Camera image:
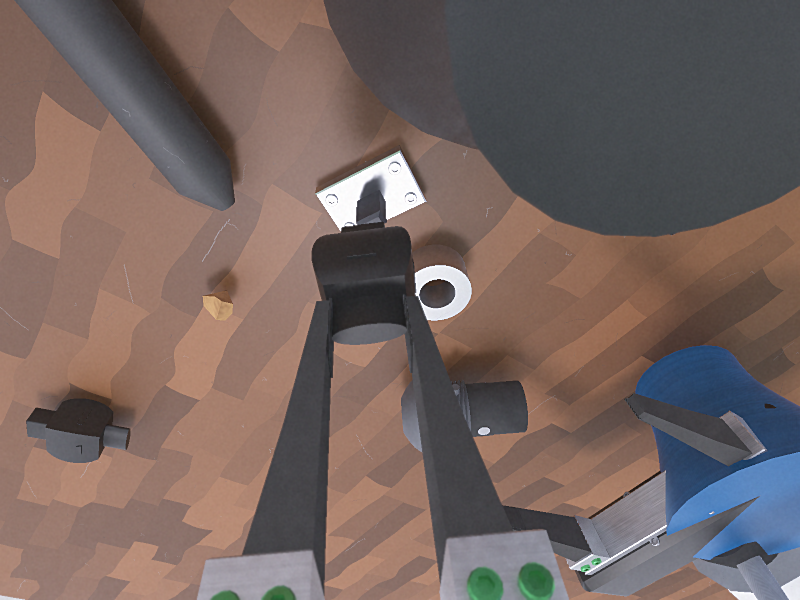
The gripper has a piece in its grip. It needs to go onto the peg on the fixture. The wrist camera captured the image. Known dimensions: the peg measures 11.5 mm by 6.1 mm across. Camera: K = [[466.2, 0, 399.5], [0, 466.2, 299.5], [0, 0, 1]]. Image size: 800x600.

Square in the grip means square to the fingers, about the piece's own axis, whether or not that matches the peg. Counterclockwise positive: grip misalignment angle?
+5°
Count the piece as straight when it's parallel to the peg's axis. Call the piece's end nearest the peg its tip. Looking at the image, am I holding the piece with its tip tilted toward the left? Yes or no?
Yes
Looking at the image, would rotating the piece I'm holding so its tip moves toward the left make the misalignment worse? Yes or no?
Yes
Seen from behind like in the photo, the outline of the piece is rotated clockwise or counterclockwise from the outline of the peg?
clockwise
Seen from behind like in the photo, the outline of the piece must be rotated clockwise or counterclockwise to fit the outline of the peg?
counterclockwise
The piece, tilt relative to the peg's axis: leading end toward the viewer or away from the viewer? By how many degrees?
1° toward
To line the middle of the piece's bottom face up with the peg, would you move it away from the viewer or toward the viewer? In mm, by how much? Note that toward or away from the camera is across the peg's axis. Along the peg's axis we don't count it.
5 mm away
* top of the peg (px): (371, 224)
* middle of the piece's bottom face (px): (364, 236)
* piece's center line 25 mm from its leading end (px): (366, 274)
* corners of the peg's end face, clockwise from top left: (360, 225), (378, 216), (382, 222), (363, 231)
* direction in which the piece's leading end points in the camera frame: [-0.09, -0.62, 0.78]
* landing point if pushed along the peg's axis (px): (365, 213)
